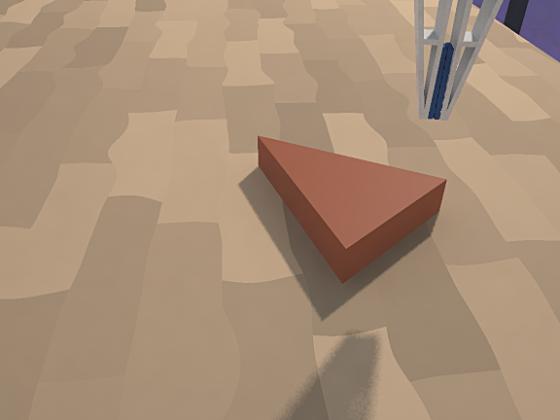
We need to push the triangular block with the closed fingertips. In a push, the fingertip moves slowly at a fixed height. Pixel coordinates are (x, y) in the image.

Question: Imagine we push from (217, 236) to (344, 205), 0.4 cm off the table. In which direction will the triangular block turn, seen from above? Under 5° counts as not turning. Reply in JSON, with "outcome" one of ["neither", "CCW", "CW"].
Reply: {"outcome": "neither"}

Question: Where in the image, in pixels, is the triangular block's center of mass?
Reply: (344, 198)

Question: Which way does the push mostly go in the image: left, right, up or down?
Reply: right
